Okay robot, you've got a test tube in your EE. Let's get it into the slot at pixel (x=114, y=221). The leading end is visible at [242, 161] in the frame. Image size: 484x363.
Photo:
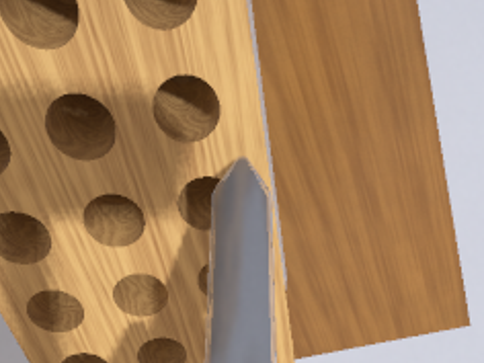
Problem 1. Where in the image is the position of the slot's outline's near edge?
[110, 193]

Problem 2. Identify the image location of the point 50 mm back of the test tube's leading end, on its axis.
[241, 308]

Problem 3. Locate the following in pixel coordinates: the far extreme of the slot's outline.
[118, 247]

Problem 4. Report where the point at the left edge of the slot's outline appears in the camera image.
[83, 222]

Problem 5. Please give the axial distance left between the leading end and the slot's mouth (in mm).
1 mm

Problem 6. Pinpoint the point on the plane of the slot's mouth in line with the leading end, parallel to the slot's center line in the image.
[242, 160]

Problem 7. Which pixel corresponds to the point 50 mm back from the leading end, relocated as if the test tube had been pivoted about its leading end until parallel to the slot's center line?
[268, 258]

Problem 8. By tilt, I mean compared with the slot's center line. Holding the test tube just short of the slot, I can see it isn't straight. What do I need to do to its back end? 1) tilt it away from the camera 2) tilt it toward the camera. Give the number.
2

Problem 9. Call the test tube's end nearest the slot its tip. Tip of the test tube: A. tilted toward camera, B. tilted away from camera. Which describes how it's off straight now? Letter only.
A

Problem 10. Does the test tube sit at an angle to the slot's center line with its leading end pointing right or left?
right

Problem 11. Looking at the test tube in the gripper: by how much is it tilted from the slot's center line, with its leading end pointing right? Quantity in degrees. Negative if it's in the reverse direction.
6

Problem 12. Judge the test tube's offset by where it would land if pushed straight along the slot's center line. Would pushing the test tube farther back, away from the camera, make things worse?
No

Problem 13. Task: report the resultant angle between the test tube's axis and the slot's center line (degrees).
19°
